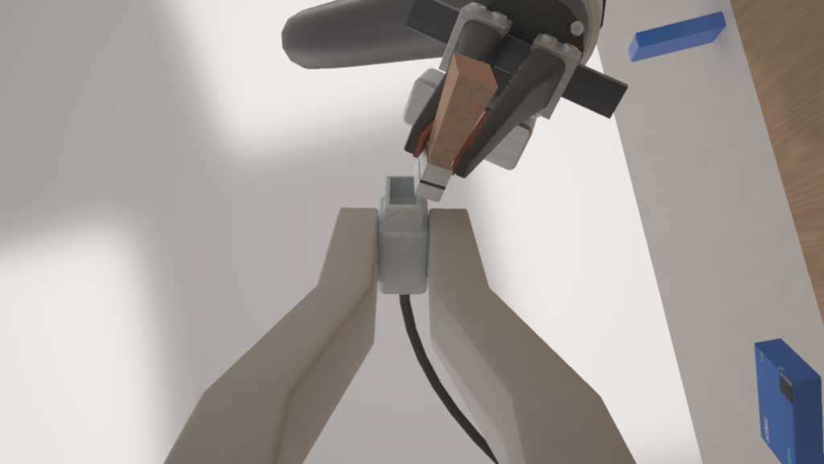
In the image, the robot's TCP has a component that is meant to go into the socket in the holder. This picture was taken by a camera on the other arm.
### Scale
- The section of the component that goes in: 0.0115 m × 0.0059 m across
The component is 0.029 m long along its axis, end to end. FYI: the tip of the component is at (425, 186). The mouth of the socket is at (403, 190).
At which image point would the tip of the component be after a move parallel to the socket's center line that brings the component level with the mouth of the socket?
(425, 190)
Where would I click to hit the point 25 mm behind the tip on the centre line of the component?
(467, 86)
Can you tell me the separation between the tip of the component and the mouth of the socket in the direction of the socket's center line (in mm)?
1.1 mm
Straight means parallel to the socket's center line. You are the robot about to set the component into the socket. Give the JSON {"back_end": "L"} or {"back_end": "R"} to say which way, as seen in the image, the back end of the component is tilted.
{"back_end": "R"}
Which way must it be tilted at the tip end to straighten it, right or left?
right
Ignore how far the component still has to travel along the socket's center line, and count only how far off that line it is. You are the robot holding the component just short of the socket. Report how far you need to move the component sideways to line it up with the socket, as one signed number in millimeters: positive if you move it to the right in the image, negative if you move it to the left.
-5.0 mm
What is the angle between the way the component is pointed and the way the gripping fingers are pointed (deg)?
90°
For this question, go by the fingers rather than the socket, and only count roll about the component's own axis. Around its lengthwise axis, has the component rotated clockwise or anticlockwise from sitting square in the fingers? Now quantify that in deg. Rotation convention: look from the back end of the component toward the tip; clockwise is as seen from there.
Anticlockwise, 19°
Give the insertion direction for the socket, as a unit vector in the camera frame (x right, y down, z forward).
[-0.01, 0.82, 0.57]
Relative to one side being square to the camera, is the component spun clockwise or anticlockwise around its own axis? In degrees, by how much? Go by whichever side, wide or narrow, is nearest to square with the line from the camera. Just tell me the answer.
Anticlockwise, 13°
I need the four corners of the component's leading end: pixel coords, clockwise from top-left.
(413, 171), (435, 178), (438, 202), (414, 195)
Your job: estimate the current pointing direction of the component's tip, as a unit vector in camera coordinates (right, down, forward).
[-0.33, 0.78, 0.52]
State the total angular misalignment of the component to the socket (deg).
19°
